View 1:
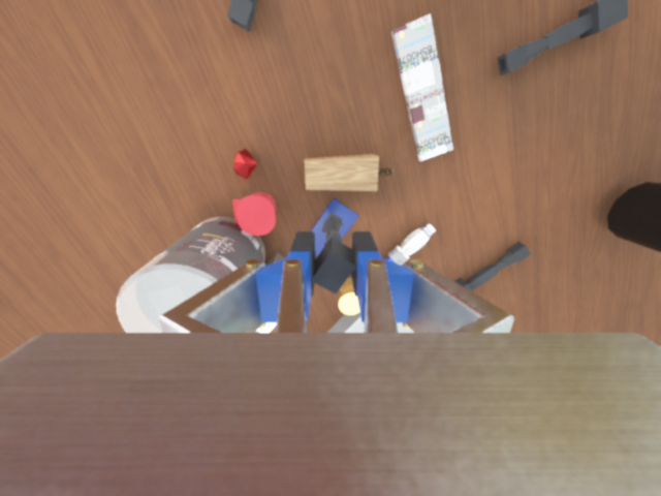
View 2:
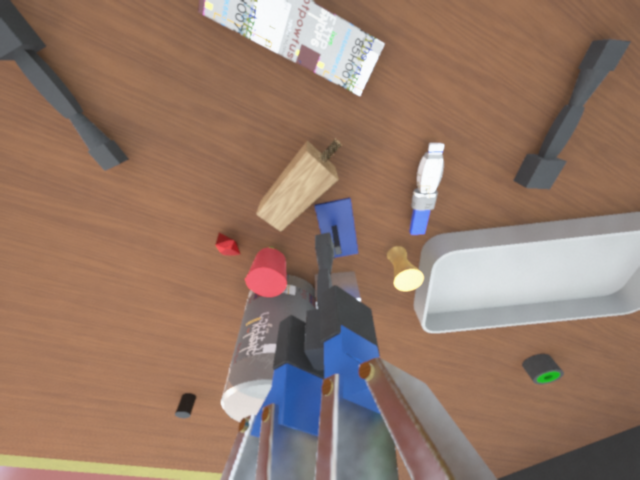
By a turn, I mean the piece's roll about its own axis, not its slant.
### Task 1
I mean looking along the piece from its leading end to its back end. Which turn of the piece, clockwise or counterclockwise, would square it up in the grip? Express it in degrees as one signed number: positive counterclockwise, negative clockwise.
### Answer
-31.9
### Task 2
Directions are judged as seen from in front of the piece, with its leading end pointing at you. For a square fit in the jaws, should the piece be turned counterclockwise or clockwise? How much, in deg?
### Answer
31.9° clockwise
